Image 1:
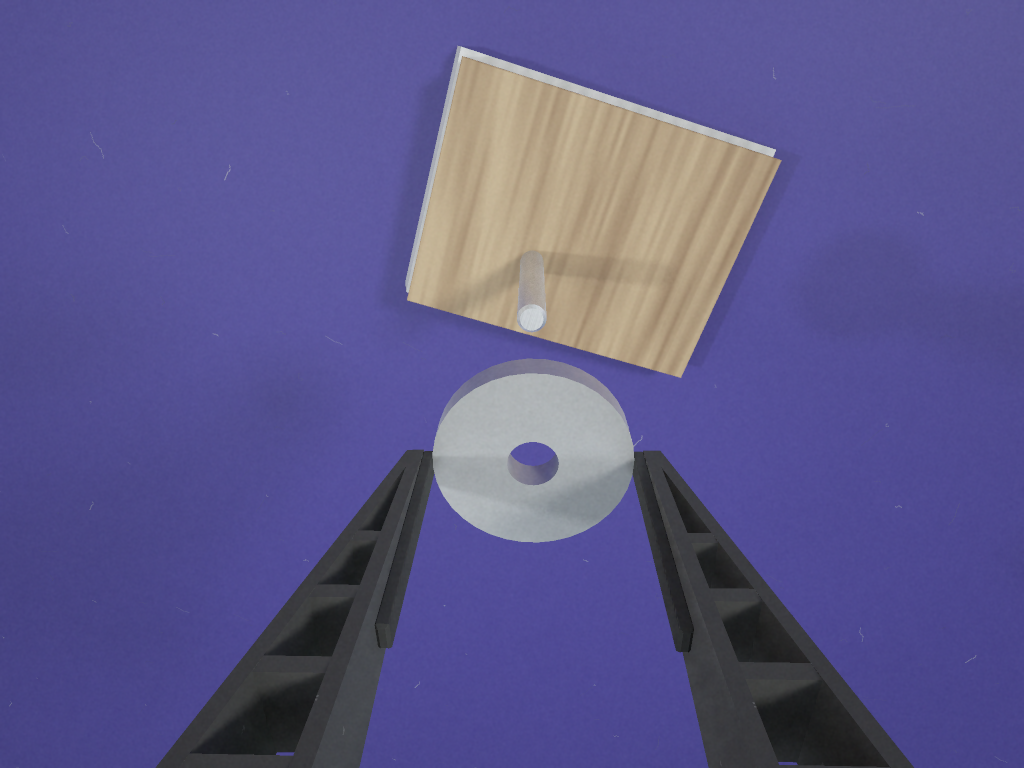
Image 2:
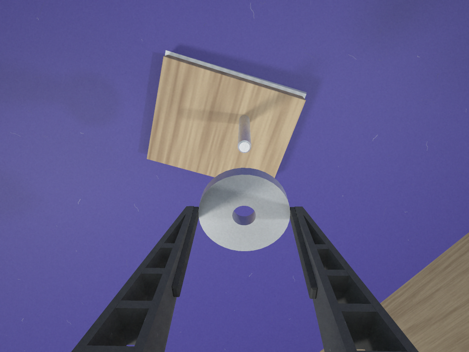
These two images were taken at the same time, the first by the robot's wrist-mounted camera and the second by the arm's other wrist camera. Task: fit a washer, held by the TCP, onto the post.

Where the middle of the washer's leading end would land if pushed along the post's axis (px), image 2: (244, 147)
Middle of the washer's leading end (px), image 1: (532, 445)
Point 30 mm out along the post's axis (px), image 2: (244, 167)
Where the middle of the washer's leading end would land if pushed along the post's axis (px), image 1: (532, 318)
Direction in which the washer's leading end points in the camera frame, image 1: [0.03, -0.45, 0.89]
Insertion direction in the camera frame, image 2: [0.03, -0.45, 0.89]
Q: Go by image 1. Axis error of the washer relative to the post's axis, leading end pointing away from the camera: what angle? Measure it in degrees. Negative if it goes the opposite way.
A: 0
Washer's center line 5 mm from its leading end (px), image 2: (244, 213)
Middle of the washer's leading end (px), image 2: (244, 207)
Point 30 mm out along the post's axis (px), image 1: (531, 362)
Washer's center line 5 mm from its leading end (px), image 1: (532, 459)
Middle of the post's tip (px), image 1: (531, 319)
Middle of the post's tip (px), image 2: (244, 147)
